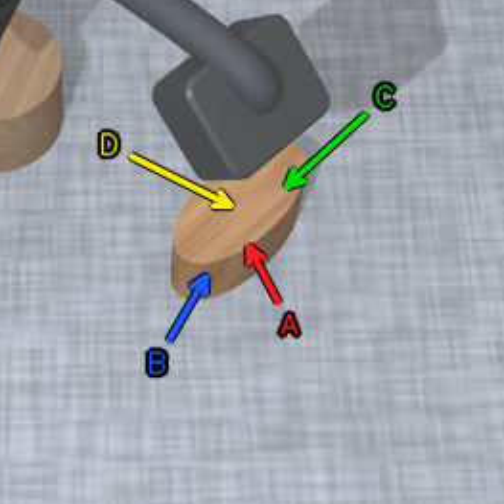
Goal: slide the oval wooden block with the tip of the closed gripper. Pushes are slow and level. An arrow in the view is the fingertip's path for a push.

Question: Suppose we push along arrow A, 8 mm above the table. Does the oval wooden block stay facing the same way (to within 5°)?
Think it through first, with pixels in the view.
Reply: The push goes from (277, 300) to (248, 246).
In the view, it goes mostly up.
The center of mass is at (238, 219). Projected to the push's height, it's at (237, 228).
The push's line passes through the center of mass.
Pushing up, through the center of mass, slides it with almost no turn.
Answer: Yes.
